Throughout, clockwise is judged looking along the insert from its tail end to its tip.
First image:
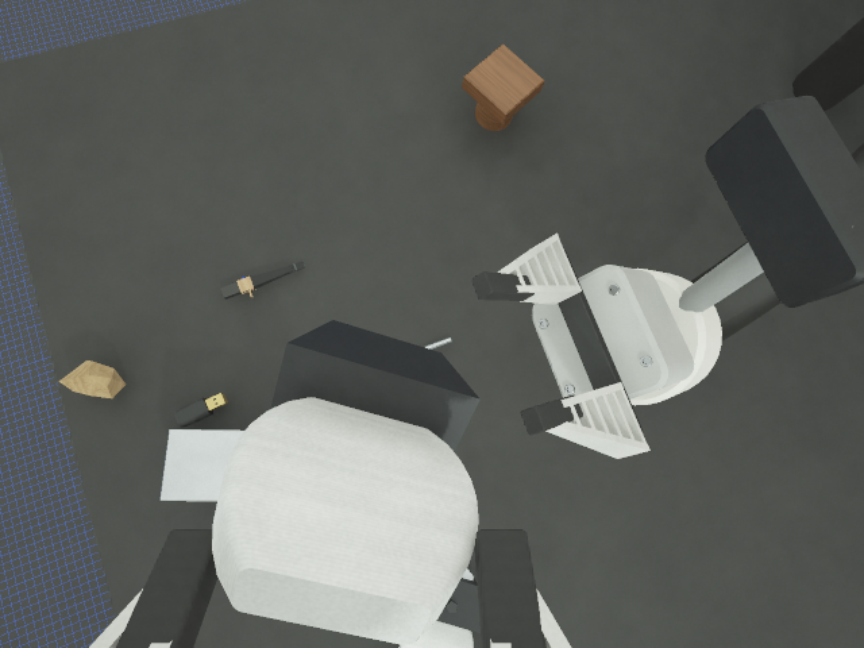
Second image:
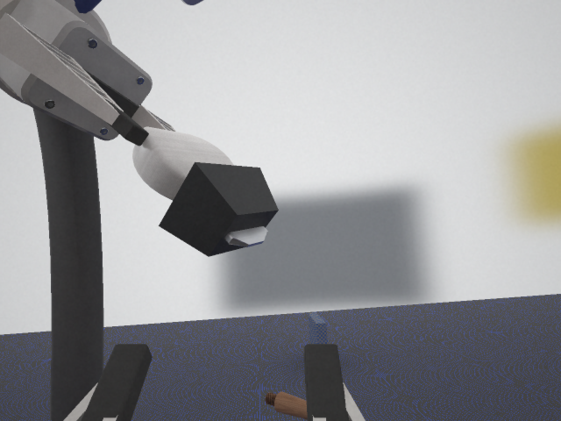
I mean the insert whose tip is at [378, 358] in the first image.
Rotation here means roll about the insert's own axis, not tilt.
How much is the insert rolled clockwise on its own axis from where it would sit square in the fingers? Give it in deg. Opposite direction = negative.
+19
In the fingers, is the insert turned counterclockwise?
No
